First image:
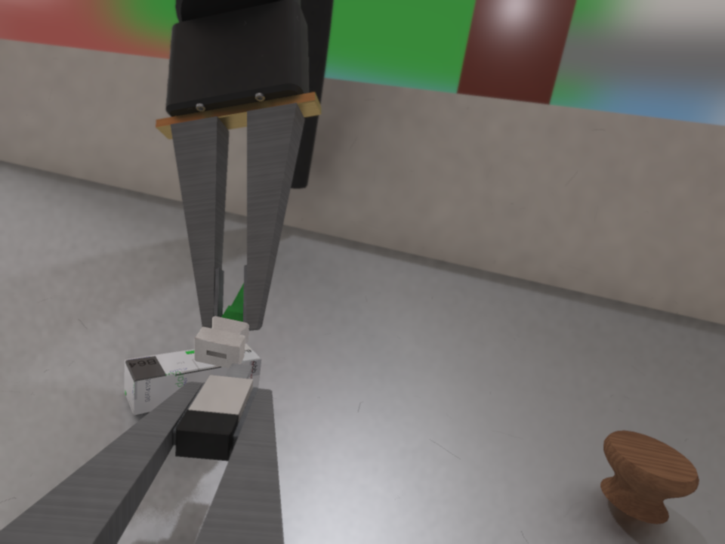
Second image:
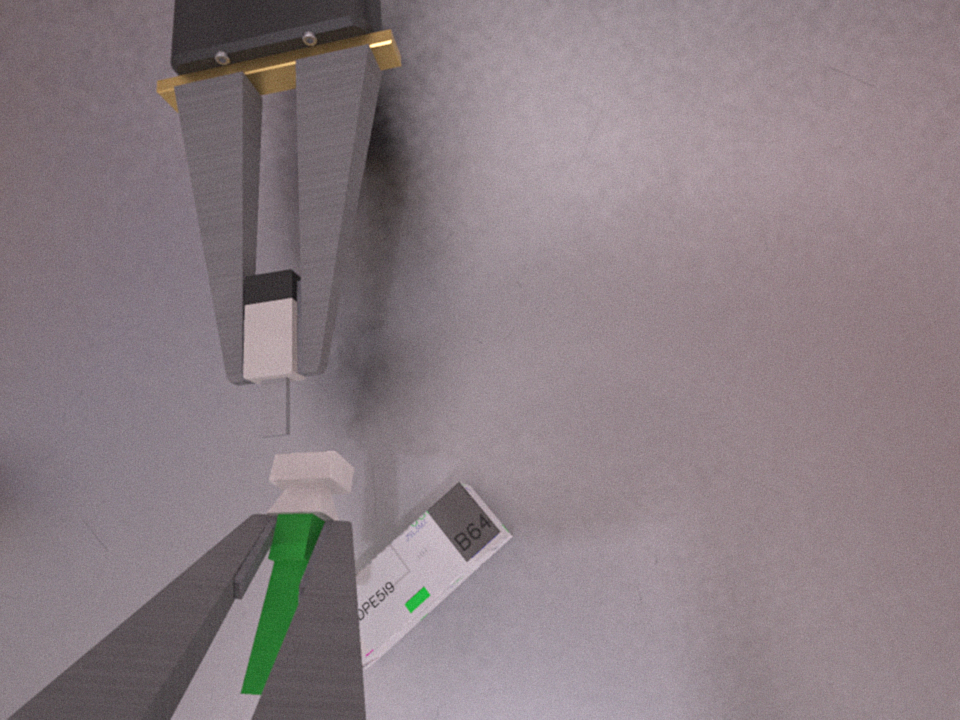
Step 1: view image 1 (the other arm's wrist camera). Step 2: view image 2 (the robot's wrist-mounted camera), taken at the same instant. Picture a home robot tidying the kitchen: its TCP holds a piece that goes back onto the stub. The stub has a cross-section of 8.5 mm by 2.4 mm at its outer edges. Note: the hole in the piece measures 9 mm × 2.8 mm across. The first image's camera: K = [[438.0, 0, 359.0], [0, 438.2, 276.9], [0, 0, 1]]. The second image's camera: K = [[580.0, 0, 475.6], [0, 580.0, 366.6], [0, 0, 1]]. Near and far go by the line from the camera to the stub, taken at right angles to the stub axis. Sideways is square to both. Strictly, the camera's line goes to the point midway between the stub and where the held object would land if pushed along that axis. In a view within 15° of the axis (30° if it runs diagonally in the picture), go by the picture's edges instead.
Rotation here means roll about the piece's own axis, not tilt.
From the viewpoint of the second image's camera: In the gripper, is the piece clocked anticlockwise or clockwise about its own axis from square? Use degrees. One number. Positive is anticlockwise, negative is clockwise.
21
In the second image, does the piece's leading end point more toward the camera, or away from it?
away
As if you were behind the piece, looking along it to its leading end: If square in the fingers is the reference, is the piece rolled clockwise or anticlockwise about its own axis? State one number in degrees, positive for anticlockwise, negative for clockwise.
21
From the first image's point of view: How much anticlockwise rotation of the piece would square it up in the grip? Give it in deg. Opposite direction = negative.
21
